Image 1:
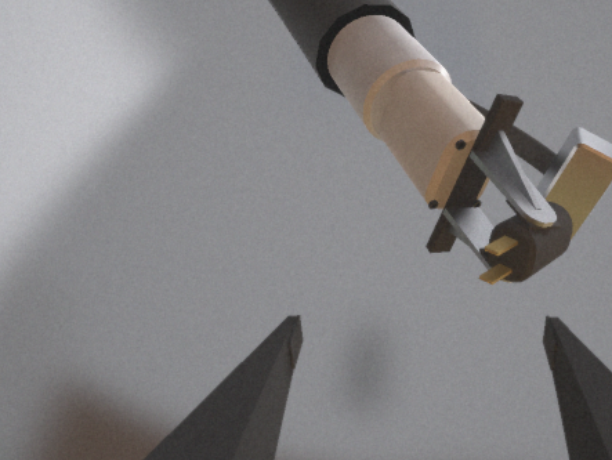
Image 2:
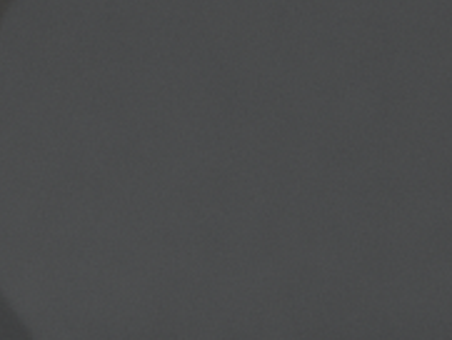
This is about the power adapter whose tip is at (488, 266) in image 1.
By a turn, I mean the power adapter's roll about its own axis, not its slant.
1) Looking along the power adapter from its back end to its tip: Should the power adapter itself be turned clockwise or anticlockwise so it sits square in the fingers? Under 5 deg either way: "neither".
Anticlockwise
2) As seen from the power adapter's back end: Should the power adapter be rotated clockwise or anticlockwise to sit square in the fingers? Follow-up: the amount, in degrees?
17.7 deg anticlockwise
